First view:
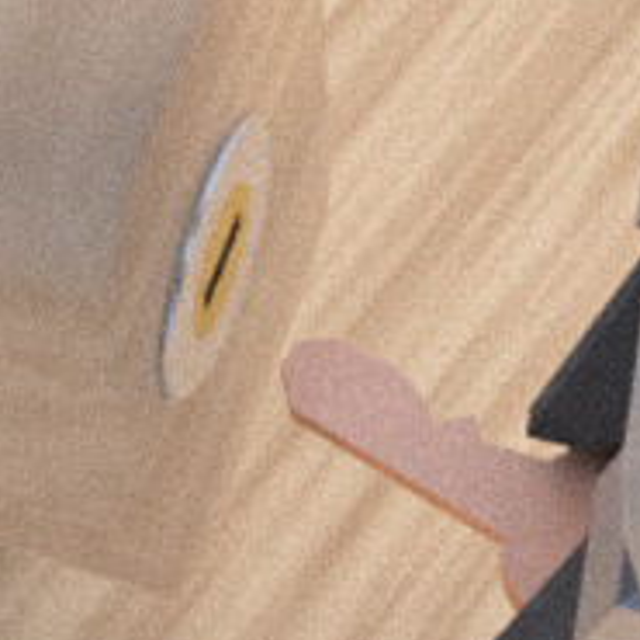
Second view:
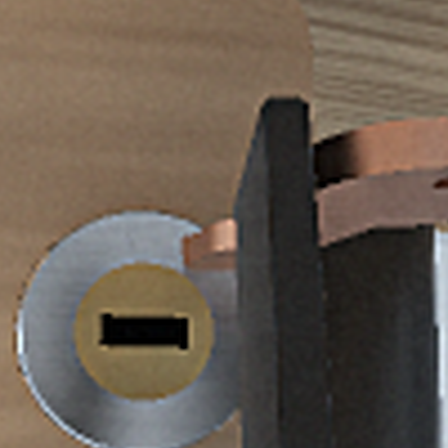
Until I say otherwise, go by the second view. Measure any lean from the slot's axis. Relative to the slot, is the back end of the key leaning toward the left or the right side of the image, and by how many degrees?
Toward the right side, 14 degrees

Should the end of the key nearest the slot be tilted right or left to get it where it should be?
right

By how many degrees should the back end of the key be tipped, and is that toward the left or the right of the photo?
14°, toward the left.

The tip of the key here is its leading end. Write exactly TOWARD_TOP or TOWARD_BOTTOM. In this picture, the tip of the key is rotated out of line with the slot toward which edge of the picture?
TOWARD_BOTTOM

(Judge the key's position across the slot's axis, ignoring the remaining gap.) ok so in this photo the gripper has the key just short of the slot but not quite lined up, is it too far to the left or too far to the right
too far to the right

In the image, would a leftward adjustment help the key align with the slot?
Yes

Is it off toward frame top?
Yes

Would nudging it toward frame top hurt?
Yes
